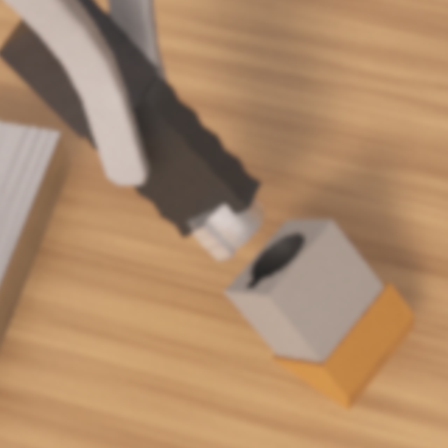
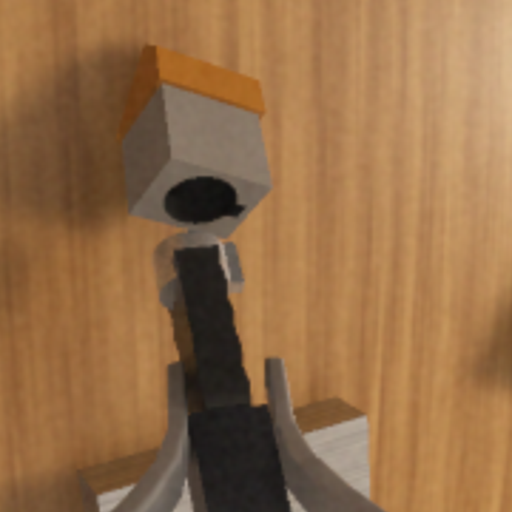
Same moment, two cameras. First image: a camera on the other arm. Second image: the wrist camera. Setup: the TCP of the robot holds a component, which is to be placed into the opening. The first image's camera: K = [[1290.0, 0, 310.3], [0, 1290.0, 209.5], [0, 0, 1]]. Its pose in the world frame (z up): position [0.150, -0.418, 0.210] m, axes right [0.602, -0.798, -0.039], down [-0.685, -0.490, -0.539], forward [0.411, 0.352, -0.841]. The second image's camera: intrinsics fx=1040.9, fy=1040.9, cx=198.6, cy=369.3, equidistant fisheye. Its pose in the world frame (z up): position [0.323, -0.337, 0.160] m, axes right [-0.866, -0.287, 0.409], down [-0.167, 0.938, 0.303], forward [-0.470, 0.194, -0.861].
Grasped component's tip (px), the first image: (240, 230)
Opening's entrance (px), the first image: (277, 256)
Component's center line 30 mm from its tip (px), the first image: (137, 122)
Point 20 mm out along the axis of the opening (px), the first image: (215, 179)
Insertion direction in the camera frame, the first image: [0.57, 0.73, 0.38]
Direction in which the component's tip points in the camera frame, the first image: [0.61, 0.67, 0.41]
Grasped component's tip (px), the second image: (187, 251)
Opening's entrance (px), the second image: (200, 200)
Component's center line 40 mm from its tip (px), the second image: (229, 458)
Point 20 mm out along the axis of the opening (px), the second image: (213, 294)
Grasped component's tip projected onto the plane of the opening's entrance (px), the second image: (183, 221)
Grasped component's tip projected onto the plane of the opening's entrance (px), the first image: (260, 255)
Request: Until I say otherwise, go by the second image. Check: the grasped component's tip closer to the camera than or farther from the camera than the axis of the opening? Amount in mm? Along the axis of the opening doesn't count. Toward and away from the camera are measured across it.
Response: Farther, 5.1 mm
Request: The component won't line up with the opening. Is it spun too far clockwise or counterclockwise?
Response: It's spun 25° too far counterclockwise.
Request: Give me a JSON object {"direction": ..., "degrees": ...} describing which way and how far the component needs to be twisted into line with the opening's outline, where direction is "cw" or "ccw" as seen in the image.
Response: {"direction": "cw", "degrees": 25}
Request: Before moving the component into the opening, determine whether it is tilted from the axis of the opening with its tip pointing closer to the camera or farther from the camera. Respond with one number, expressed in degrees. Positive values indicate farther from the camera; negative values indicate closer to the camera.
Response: -3
